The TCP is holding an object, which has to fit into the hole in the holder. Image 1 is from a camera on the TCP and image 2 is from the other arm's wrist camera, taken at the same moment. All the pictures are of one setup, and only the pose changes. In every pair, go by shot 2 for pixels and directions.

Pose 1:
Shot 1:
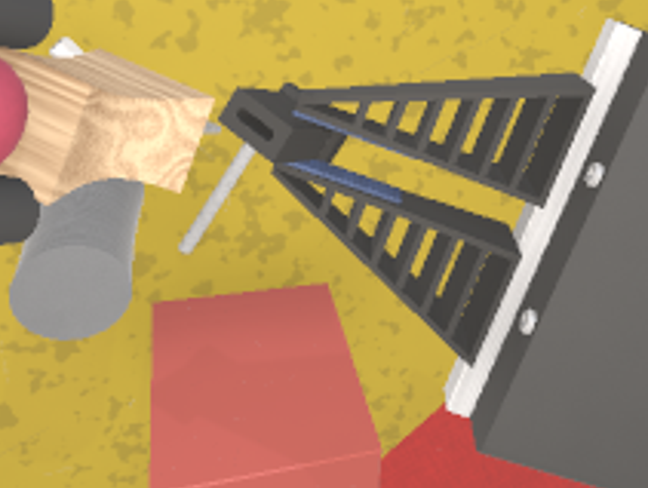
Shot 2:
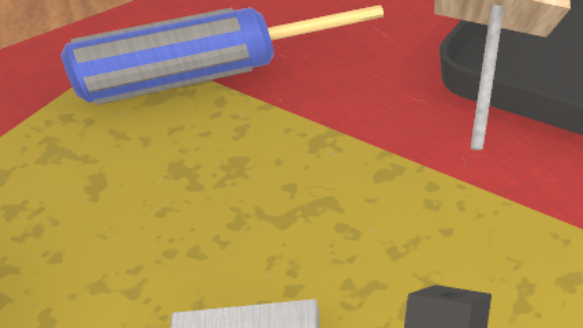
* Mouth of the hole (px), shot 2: (452, 293)
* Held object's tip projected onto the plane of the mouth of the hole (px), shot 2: (457, 295)

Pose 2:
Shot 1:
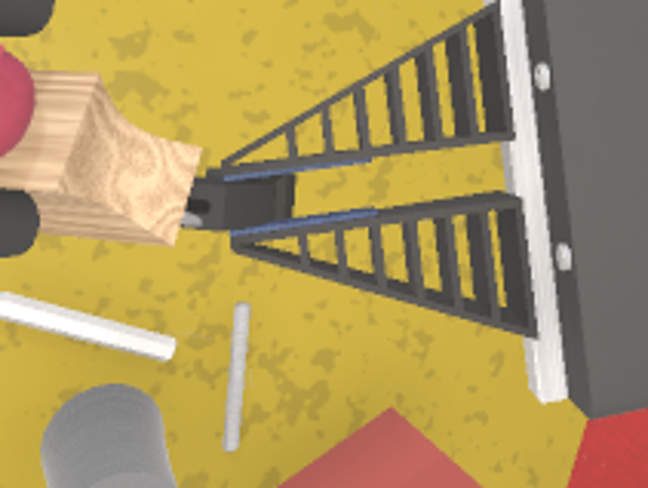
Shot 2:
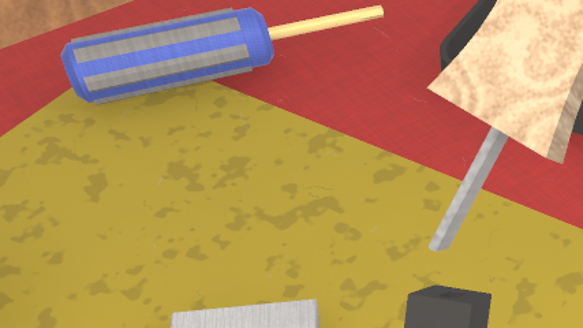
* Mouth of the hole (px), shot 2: (452, 293)
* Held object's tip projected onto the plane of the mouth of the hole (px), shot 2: (432, 293)
